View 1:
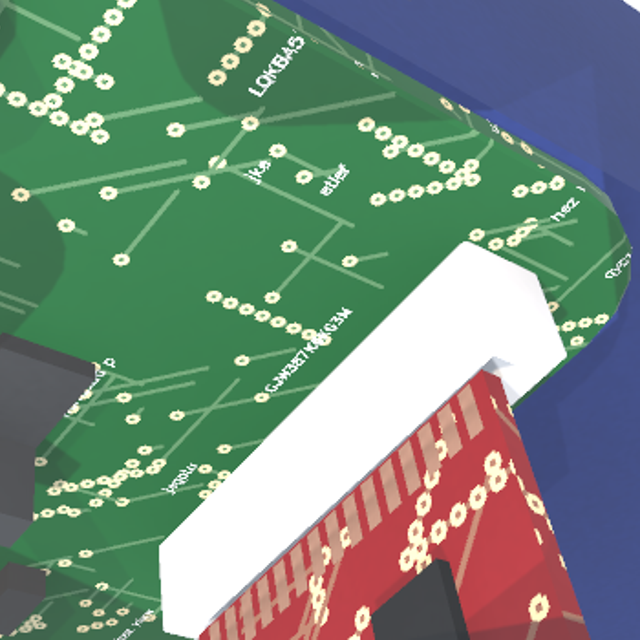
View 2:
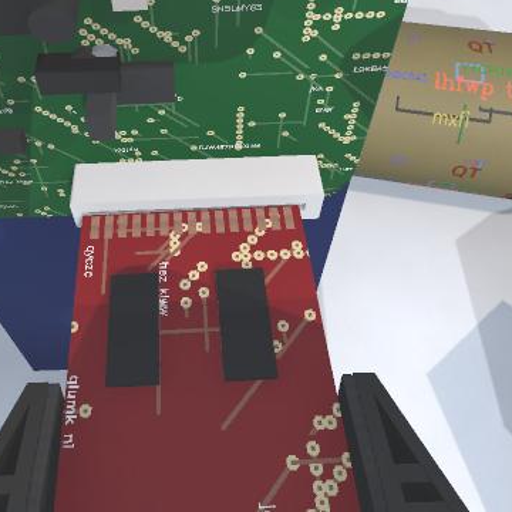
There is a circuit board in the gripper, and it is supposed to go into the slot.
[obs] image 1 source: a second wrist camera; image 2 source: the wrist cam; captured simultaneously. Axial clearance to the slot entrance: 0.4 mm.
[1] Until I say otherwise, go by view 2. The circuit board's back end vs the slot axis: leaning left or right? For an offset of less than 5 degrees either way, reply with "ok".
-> ok

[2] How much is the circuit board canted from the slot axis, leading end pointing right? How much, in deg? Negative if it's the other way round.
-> -1

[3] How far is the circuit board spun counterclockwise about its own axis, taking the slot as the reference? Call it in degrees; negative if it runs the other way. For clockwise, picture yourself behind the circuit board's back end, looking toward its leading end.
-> 0

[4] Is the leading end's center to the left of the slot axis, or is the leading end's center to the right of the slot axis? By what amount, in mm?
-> left, 0.9 mm

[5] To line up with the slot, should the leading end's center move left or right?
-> right
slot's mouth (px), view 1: (350, 502)
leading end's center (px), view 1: (337, 513)
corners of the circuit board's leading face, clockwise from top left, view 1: (198, 633), (480, 367), (499, 374), (216, 637)
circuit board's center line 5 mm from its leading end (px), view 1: (350, 576)
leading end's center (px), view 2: (190, 212)
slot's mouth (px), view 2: (197, 211)
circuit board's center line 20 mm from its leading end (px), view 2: (198, 353)
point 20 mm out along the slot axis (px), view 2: (202, 351)
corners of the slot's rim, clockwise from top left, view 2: (88, 211), (305, 203), (304, 210), (90, 218)
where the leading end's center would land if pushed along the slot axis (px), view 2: (190, 209)
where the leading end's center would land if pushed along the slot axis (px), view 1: (336, 508)
